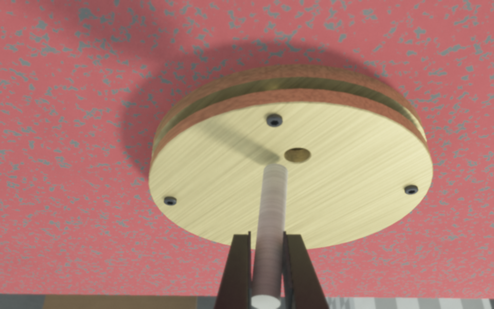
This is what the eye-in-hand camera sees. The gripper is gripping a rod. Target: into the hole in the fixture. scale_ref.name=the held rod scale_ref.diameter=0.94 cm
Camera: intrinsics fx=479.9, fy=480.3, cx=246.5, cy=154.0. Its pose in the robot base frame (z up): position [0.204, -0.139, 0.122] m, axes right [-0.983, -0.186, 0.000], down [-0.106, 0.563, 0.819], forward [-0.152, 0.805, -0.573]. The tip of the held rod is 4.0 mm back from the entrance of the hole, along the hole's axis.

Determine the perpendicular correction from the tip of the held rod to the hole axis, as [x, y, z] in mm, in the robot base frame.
[-6.9, -6.2, 0.0]

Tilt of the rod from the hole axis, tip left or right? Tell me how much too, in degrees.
right, 5°

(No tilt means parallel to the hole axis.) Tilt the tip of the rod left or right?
Left

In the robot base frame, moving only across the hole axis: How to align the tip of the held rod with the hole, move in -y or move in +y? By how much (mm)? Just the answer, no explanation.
-y, 6.2 mm

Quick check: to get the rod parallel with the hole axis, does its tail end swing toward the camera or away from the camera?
away

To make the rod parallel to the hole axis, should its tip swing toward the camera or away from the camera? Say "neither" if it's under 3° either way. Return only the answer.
toward

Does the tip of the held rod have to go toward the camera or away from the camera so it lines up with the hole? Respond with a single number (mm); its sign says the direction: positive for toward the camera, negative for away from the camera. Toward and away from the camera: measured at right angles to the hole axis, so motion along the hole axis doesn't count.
4.0

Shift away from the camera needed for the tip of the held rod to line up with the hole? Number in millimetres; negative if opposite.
-4.0

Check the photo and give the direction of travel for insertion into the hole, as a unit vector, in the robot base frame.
[0.00, 0.00, -1.00]

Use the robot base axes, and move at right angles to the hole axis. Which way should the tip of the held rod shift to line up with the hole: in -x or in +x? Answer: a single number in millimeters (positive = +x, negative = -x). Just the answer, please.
-6.9
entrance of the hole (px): (297, 155)
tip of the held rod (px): (275, 171)
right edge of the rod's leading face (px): (288, 172)
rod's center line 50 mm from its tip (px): (265, 293)
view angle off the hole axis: 55°
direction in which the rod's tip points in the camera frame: [0.10, -0.72, 0.69]
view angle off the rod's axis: 48°
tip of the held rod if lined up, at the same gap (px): (297, 164)
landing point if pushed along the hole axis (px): (275, 163)
